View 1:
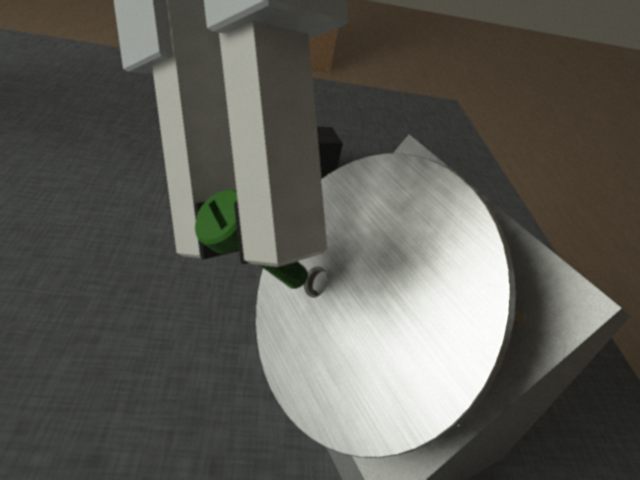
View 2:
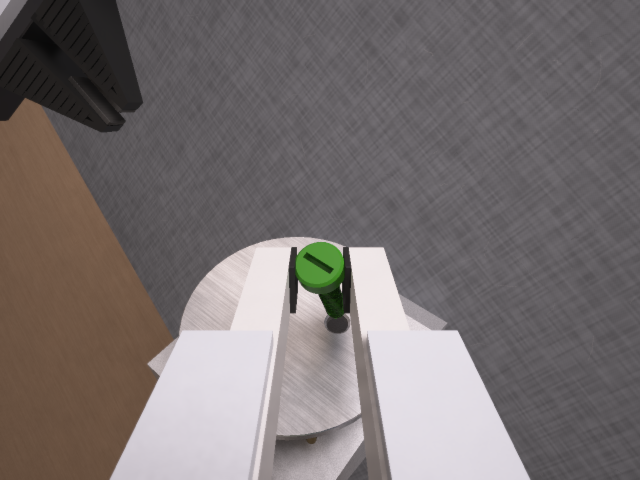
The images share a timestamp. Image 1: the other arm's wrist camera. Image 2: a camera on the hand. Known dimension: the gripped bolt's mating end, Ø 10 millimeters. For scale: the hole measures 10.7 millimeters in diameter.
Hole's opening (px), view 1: (315, 281)
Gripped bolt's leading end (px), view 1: (297, 277)
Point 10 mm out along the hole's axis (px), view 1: (298, 277)
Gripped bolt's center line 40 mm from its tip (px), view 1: (235, 228)
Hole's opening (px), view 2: (337, 322)
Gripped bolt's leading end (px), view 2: (336, 308)
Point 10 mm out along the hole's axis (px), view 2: (337, 311)
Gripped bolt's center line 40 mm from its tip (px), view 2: (322, 272)
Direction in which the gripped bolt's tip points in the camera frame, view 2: [0.17, 0.48, 0.86]
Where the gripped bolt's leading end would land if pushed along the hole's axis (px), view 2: (335, 321)
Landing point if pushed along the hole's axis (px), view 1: (316, 283)
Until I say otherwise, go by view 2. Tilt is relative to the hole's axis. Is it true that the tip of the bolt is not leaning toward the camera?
Yes
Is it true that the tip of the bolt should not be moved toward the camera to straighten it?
No
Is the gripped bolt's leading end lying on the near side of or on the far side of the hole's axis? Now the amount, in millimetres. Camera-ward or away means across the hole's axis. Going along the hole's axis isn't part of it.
Far side, 0.4 mm
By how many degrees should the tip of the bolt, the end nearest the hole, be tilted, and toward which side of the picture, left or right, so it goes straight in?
9° to the left
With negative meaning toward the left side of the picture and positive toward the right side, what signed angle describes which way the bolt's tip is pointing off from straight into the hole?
+9°
